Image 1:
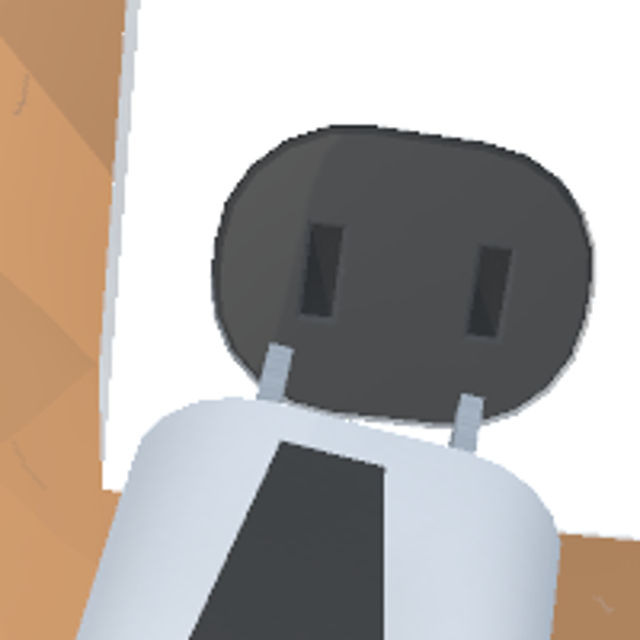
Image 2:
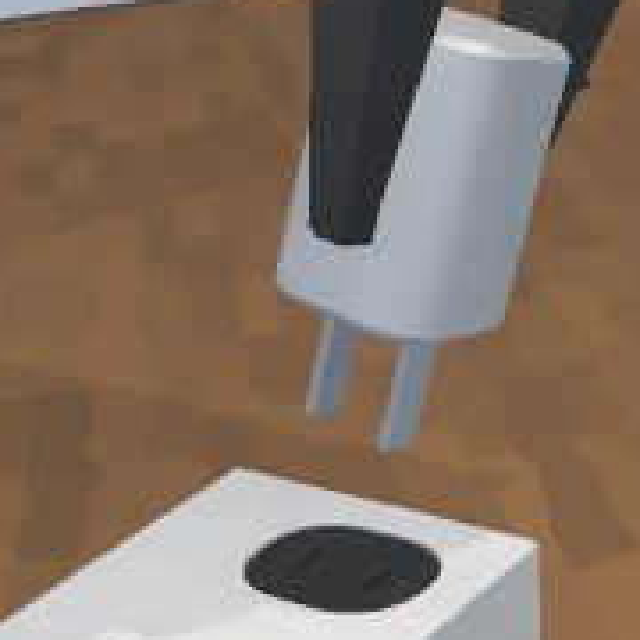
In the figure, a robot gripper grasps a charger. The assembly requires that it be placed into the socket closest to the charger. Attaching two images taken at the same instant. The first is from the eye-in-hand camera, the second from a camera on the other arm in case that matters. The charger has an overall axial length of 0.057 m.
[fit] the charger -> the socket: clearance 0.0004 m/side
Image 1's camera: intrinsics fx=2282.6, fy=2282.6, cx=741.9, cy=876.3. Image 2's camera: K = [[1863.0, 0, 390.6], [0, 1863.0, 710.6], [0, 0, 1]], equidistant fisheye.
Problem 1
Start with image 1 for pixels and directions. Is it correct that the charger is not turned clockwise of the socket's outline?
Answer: No
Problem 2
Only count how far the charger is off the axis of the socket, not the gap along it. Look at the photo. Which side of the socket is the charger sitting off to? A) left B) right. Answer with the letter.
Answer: A
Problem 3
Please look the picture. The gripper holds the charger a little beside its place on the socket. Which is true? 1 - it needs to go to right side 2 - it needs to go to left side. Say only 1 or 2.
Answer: 1
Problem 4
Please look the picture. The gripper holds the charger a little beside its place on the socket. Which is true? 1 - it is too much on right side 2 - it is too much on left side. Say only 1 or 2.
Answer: 2
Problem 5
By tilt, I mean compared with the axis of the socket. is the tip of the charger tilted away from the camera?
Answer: no
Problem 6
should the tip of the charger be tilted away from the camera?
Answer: yes
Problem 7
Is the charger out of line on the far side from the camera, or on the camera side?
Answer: On the camera side, 2.4 mm.
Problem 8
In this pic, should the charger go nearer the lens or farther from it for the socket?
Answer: Farther
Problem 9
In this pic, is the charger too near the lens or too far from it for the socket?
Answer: Too near
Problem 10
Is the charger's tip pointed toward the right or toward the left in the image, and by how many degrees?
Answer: Toward the right, 15°
